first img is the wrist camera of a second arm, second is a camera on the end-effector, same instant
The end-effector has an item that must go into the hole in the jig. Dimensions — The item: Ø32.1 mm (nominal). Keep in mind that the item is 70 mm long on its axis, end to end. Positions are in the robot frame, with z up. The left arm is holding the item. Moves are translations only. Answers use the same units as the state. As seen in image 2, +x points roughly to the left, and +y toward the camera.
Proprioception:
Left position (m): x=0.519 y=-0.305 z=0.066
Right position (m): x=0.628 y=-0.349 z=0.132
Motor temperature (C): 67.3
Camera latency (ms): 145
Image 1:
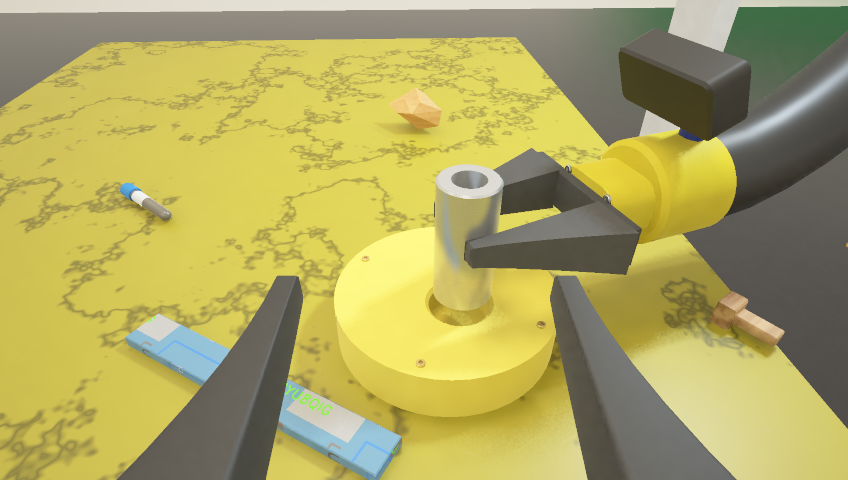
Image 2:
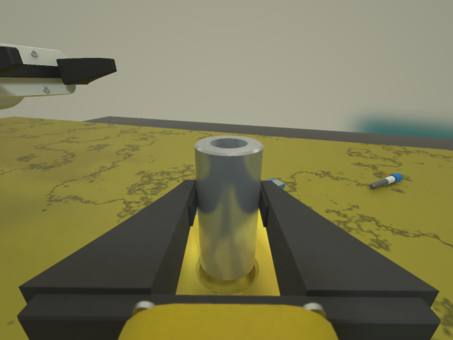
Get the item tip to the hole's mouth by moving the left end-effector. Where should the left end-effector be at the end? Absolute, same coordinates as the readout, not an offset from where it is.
x=0.519 y=-0.306 z=0.058

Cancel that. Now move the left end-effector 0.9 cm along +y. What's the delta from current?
x=0.000 y=0.009 z=0.000
